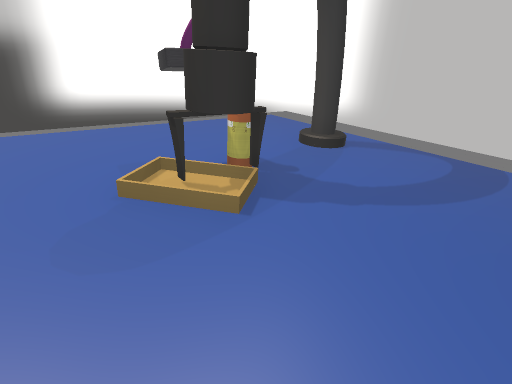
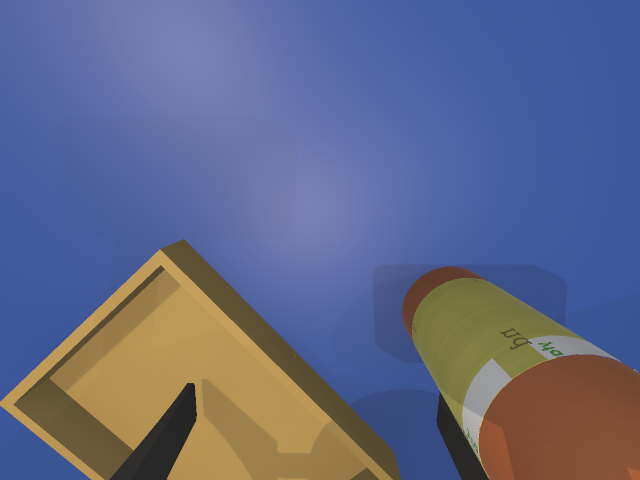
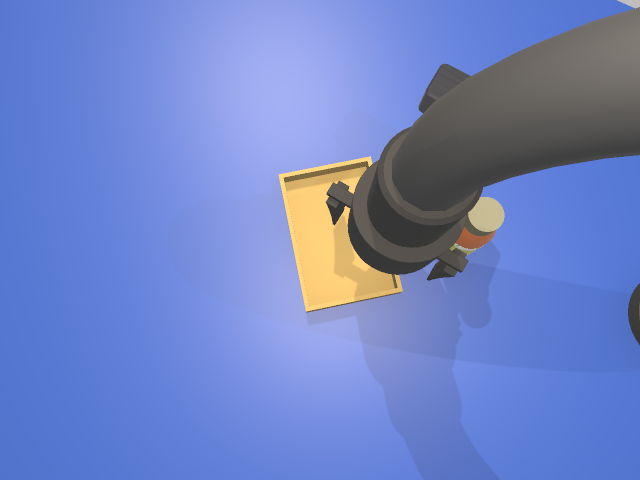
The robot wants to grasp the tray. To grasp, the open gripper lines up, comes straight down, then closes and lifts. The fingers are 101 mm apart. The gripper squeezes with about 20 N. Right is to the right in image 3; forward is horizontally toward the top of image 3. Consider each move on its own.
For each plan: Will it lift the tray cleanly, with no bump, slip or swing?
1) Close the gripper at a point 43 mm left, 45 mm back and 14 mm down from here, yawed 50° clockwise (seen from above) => No
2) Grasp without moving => Yes
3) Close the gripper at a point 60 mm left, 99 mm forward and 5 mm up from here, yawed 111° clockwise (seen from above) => No
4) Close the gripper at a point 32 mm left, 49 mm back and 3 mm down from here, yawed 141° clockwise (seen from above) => Yes
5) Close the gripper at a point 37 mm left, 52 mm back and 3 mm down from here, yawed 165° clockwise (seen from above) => No
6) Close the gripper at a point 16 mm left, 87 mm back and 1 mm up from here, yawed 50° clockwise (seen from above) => Yes
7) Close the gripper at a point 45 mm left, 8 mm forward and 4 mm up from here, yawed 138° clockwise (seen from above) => Yes
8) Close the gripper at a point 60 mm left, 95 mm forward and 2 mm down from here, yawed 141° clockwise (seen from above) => No
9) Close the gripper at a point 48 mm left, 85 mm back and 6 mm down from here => No
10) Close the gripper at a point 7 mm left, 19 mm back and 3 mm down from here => Yes
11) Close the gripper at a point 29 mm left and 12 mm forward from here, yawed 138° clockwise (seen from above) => Yes
